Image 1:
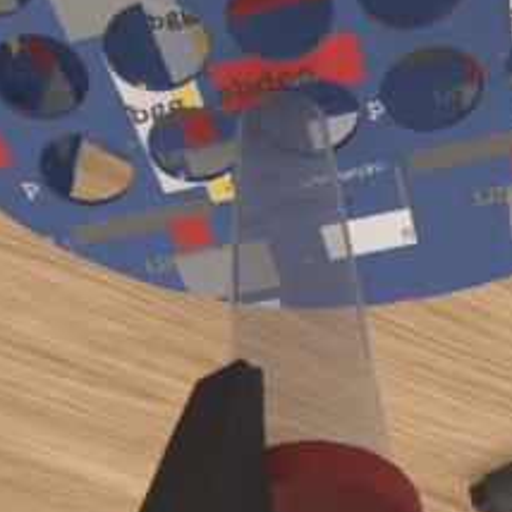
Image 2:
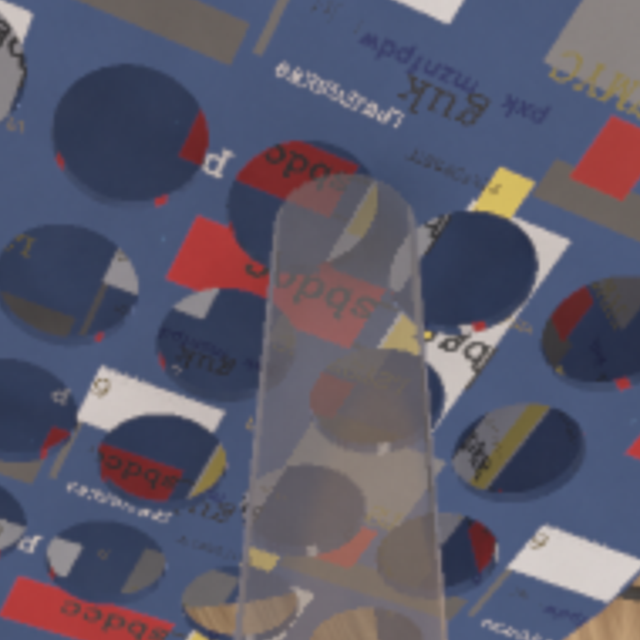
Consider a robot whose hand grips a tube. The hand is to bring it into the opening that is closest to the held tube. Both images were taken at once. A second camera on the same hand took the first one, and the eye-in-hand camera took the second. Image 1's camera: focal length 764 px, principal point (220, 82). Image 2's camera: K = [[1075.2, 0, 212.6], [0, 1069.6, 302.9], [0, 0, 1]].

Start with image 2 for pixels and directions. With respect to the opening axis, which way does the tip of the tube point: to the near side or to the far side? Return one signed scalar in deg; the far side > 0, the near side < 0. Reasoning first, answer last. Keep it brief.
Tip at (344, 229)
50 mm back along its center line: (342, 429)
If it were straight, that would be at (374, 399)
The difference has a component of 28.6 px to the far side
At about 5.37 px/mm, that's 28.6 / 5.37 = 5.3 mm
Its tail end leans asin(5.3 / 50) = 6° that way, so its tip points to the near side
=> -6
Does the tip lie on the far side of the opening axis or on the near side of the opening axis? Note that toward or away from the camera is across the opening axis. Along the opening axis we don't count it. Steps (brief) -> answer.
Image 2: tip at (344, 229), opening at (302, 209)
Image 1: tip at (281, 130), opening at (309, 118)
Let g be the gap along the axis, d the offset away from image 2's camera, and s the offset to the right in image 2
s ≈ 7.0 mm
In image 2 it looks 4.4 mm out along the axis: 0.47 g + 0.88 d - 0.03 s = 4.4
In image 1 it looks 2.2 mm out along the axis: 0.59 g - 0.61 d + 0.53 s = 2.2
Solving: g = 1.8 mm, d = 4.3 mm
=> Far side
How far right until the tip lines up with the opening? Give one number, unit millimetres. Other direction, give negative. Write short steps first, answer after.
Tip at (344, 229), opening at (302, 209)
Gap along the axis ≈ 1.9 mm
Pushed straight in, it lands at (344, 224)
Its miss has a component of 38.9 px right
Scale that way ≈ 5.53 px/mm
Offset = 38.9 / 5.53 = 7.0 mm
=> -7.0
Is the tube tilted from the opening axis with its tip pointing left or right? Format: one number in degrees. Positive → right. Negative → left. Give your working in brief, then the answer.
Tip at (344, 229)
50 mm back along its center line: (342, 429)
If it were straight, that would be at (374, 399)
The difference has a component of 36.3 px left
At about 6.98 px/mm, that's 36.3 / 6.98 = 5.2 mm
Its tail end leans asin(5.2 / 50) = 6° that way, so its tip points right
=> 6
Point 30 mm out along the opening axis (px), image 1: (319, 190)
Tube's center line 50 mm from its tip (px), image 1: (290, 238)
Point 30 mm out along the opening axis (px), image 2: (312, 298)
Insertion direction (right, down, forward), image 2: [0.02, -0.54, 0.84]
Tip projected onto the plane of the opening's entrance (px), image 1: (281, 126)
